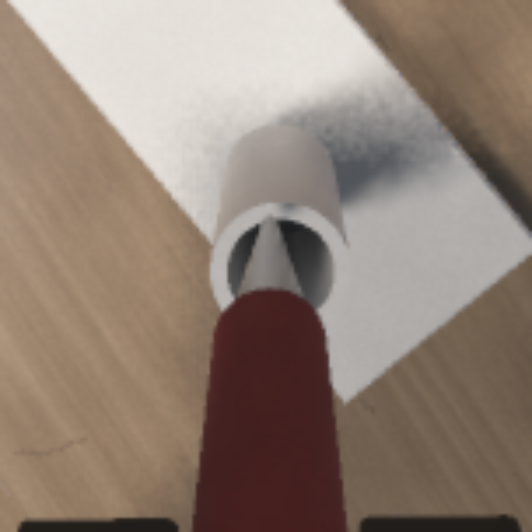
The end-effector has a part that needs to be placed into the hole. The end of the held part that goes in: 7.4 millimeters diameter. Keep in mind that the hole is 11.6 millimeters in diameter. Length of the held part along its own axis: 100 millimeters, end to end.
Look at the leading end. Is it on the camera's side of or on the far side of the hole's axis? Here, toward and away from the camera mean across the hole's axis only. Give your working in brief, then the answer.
Leading end at (270, 222), hole at (280, 272)
Gap along the axis ≈ 3.4 mm
Pushed straight in, it lands at (270, 213)
Its miss has a component of 58.9 px towards the camera
Scale that way ≈ 9.15 px/mm
Offset = 58.9 / 9.15 = 6.4 mm
Answer: Camera's side
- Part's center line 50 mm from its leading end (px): (269, 418)
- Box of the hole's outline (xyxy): [227, 219, 334, 324]
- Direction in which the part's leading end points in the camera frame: [0.00, -0.06, 1.00]
